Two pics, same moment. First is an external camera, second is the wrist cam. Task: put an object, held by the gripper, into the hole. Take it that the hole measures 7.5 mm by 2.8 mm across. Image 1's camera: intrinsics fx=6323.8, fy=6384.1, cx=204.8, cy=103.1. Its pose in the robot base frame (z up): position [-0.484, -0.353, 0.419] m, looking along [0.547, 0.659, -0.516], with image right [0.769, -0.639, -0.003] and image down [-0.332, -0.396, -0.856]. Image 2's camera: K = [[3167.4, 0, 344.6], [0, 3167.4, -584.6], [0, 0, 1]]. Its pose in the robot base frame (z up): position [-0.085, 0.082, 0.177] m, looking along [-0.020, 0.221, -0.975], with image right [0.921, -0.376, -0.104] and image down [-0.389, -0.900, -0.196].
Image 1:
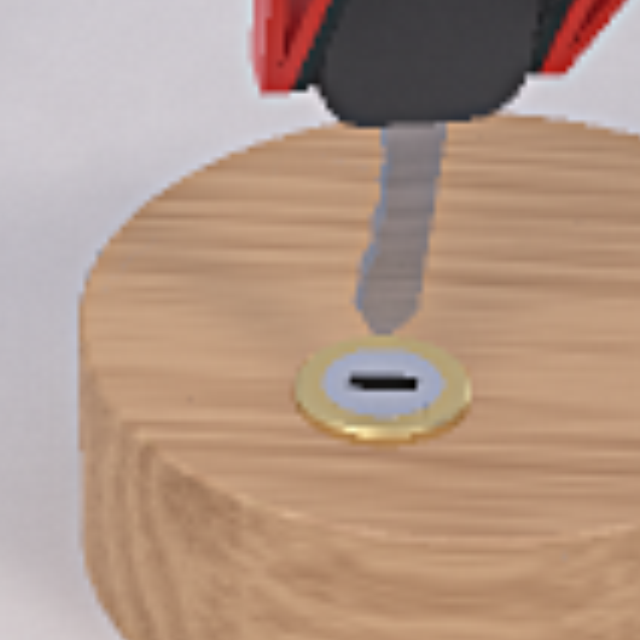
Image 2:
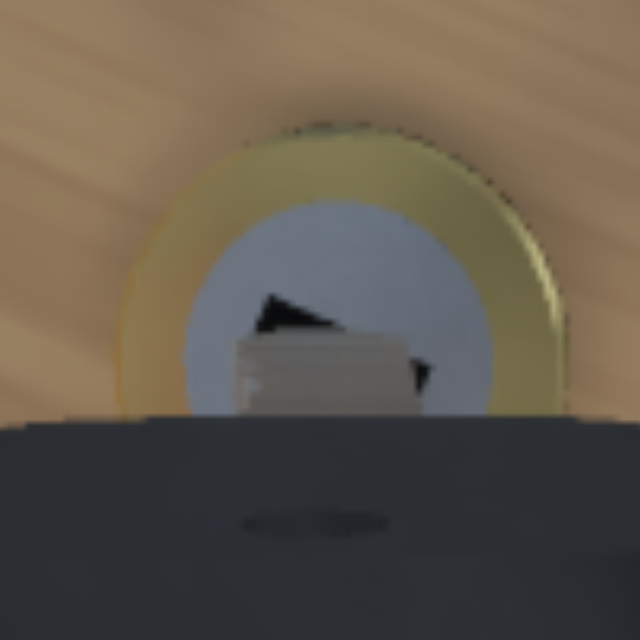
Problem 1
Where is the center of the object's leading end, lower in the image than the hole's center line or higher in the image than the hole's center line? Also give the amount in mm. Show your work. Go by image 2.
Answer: Tip at (315, 359), hole at (337, 360)
Gap along the axis ≈ 6.5 mm
Pushed straight in, it lands at (332, 344)
Its miss has a component of 16.2 px toward the top of the picture
Scale that way ≈ 24.61 px/mm
Offset = 16.2 / 24.61 = 0.7 mm
Answer: higher, 0.7 mm

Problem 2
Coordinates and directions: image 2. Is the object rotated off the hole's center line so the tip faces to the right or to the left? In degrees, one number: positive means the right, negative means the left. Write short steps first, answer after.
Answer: Tip at (315, 359)
50 mm back along its center line: (316, 628)
If it were straight, that would be at (86, 549)
The difference has a component of 228.7 px to the right
At about 40.03 px/mm, that's 228.7 / 40.03 = 5.7 mm
Its rear end leans asin(5.7 / 50) = 7° that way, so its tip points to the left
Answer: -7

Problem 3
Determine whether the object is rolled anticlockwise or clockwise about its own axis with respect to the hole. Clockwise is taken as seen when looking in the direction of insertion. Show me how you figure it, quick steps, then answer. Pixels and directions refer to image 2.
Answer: Across its tip, its midline runs from (288, 359) to (341, 359)
Matched to the hole, that would run from (290, 348) to (339, 369)
So it's rolled about 23° anticlockwise
Answer: anticlockwise

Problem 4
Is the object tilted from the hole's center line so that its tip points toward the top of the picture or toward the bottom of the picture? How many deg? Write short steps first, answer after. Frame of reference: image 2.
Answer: Tip at (315, 359)
50 mm back along its center line: (316, 628)
If it were straight, that would be at (86, 549)
The difference has a component of 76.9 px toward the bottom of the picture
At about 42.59 px/mm, that's 76.9 / 42.59 = 1.8 mm
Its rear end leans asin(1.8 / 50) = 2° that way, so its tip points toward the top of the picture
Answer: up, 2°

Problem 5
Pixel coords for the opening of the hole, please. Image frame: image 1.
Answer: (383, 382)

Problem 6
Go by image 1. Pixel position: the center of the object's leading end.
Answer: (380, 329)

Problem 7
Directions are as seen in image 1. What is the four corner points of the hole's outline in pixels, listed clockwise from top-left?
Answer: (349, 374), (418, 377), (417, 391), (347, 388)

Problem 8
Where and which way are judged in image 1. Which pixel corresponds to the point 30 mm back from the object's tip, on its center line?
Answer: (417, 90)

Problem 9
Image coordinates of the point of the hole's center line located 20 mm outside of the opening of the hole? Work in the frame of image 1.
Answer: (385, 225)

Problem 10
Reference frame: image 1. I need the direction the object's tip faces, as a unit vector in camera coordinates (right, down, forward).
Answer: [-0.12, 0.85, 0.51]

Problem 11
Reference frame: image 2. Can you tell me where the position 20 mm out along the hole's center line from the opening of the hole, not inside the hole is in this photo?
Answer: (278, 413)

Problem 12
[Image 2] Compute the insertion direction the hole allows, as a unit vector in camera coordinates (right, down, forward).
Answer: [0.10, 0.20, 0.98]

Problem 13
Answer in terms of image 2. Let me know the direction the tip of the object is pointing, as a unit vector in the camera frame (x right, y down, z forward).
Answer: [-0.01, 0.16, 0.99]

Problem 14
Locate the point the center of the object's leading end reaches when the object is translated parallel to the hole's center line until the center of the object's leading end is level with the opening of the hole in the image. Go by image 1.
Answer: (379, 380)

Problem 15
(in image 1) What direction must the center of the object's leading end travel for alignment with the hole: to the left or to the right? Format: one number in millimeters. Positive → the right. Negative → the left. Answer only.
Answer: 0.4
